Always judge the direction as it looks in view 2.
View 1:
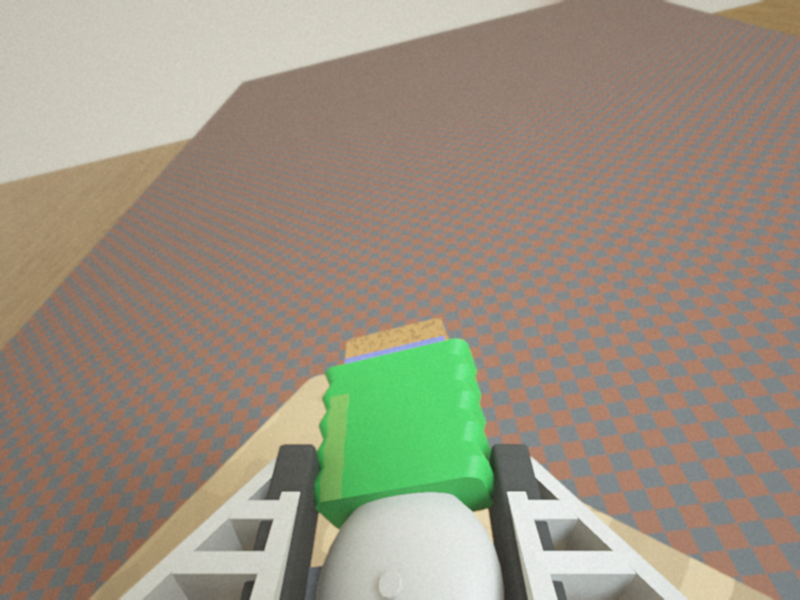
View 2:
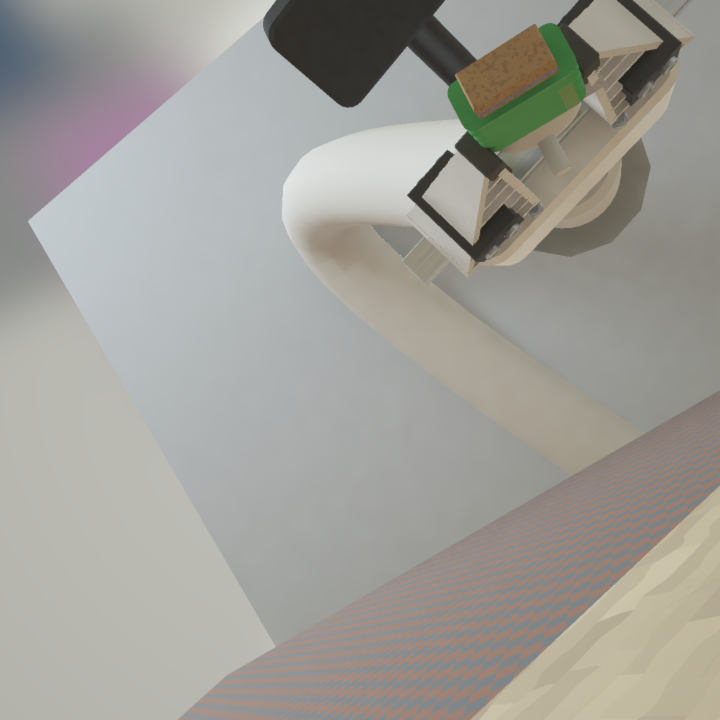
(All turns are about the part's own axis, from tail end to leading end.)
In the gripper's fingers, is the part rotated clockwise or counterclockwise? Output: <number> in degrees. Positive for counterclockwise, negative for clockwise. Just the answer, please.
-18.1
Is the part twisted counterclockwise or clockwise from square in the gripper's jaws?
Clockwise
